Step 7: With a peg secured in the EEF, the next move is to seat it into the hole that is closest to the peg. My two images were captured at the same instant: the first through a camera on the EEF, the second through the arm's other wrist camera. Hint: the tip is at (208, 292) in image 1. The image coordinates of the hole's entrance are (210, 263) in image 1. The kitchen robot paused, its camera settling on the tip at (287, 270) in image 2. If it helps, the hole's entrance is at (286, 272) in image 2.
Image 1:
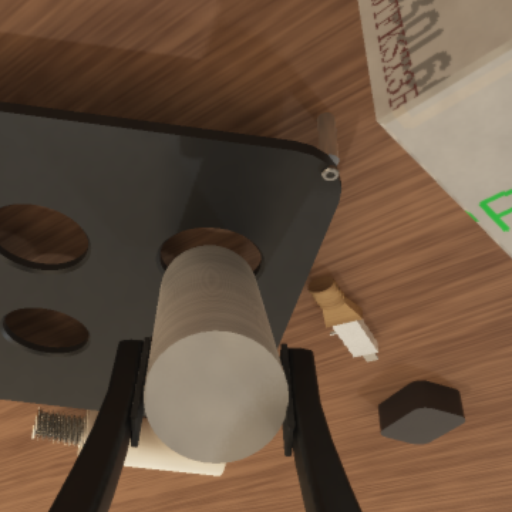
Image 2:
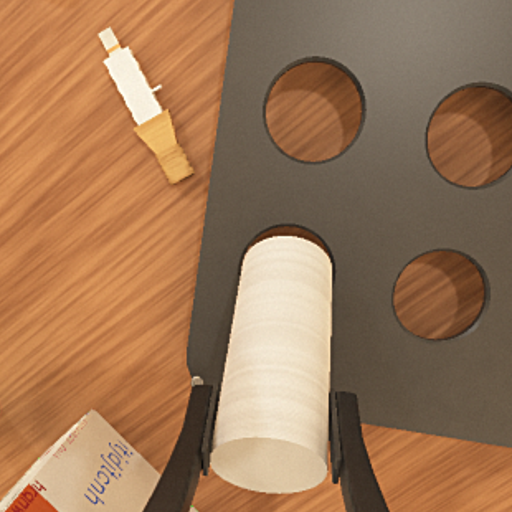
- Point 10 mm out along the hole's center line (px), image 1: (208, 289)
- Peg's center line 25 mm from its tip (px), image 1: (210, 321)
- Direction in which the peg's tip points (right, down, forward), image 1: [0.01, -0.25, 0.97]
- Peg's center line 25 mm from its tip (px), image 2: (281, 327)
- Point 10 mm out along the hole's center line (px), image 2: (287, 276)
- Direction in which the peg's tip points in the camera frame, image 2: [0.11, -0.75, 0.66]
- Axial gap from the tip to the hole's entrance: 9.5 mm
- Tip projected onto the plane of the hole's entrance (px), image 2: (286, 266)
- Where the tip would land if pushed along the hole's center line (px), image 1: (210, 267)
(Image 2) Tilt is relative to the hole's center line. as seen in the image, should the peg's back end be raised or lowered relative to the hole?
it should be raised.
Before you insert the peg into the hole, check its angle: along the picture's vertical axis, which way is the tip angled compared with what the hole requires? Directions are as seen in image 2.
Up
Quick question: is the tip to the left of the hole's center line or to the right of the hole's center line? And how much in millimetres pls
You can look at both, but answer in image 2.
Left, 0.1 mm
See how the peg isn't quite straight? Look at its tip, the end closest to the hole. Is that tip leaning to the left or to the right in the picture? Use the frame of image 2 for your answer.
Right
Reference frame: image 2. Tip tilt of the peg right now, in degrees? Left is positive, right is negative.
-4°
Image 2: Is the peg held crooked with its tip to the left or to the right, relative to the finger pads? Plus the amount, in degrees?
Right, 3°
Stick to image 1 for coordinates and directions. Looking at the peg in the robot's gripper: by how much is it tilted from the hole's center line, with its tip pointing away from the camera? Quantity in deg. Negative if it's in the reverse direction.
37
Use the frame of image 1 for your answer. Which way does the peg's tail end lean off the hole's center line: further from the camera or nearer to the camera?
Nearer
